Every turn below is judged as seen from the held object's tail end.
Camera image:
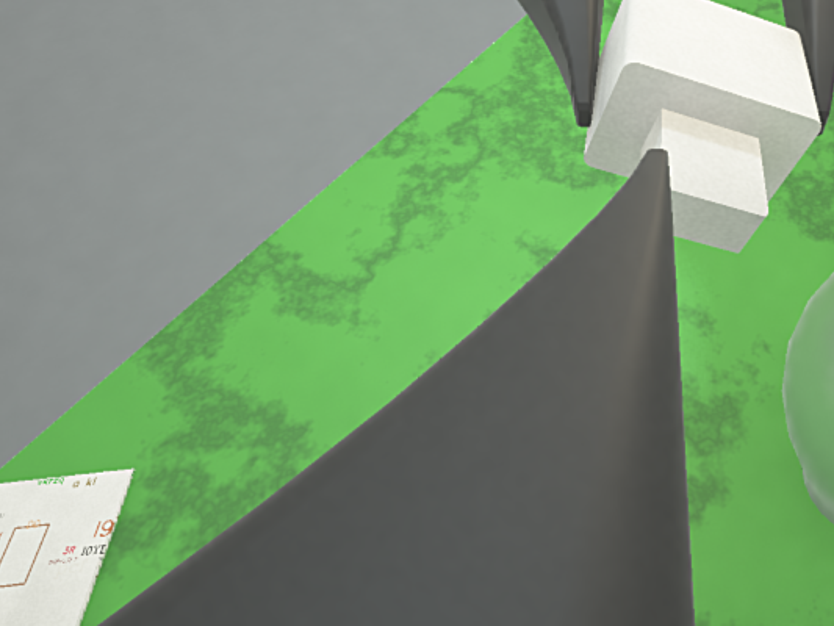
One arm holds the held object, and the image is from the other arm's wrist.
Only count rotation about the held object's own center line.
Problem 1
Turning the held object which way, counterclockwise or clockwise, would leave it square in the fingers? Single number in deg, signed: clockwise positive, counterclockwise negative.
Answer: 19
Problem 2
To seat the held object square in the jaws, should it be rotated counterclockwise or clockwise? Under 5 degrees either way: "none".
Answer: Clockwise
